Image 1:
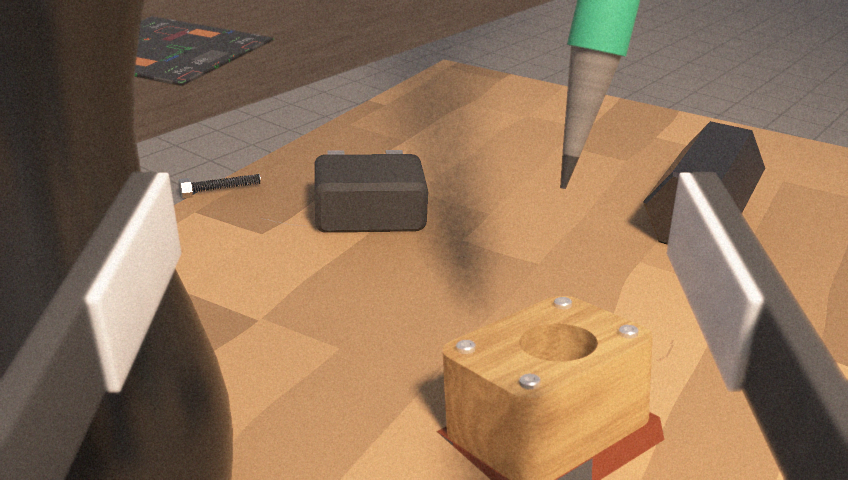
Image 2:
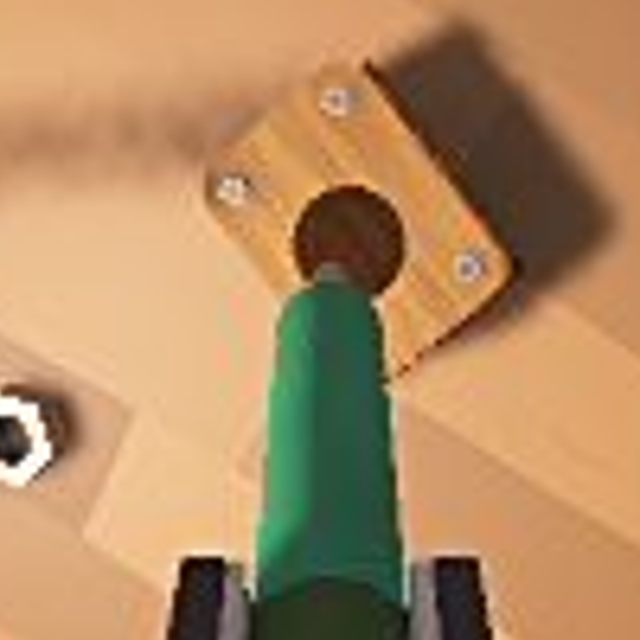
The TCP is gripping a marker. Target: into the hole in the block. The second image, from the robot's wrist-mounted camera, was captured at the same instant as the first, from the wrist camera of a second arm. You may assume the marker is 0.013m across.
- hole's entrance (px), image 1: [558, 341]
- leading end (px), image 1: [562, 188]
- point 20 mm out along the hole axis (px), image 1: [558, 264]
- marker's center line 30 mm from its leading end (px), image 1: [595, 54]
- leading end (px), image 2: [329, 261]
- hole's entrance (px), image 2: [348, 245]
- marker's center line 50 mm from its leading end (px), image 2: [329, 391]
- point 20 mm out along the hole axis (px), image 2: [327, 247]
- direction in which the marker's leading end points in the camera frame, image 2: [0.00, -0.51, 0.86]
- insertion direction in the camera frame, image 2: [0.17, -0.27, 0.95]
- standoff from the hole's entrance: 37.0 mm
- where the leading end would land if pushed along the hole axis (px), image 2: [369, 255]
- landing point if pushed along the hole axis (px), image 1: [562, 335]
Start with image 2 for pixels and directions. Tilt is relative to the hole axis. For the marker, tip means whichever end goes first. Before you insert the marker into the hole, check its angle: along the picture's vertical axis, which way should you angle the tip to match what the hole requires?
Down
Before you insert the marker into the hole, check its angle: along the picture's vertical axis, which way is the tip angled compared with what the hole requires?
Up
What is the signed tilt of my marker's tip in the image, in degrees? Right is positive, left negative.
-10°
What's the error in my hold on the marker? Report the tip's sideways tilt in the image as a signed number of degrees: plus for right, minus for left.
-10°
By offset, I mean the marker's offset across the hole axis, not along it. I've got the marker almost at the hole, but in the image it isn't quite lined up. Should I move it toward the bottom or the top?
top
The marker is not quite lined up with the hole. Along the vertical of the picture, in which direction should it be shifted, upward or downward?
Upward
